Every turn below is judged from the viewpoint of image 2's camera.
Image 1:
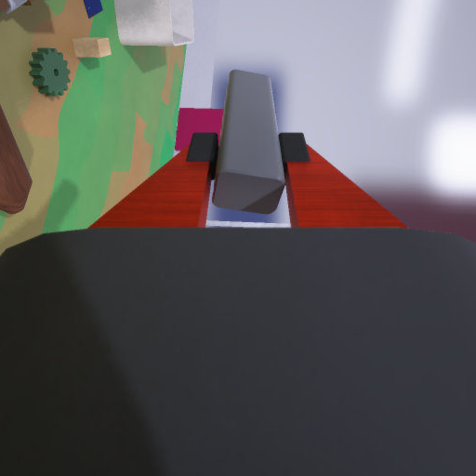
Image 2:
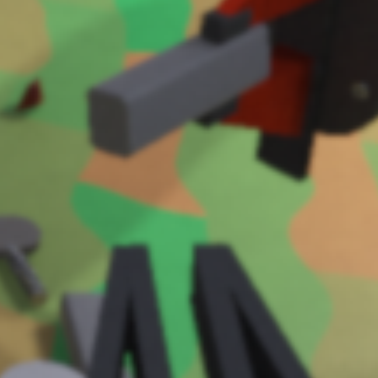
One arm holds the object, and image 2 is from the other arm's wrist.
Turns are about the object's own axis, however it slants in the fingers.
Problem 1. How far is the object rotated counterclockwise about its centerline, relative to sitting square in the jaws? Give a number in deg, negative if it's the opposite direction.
+11.2
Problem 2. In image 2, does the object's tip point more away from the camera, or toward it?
toward
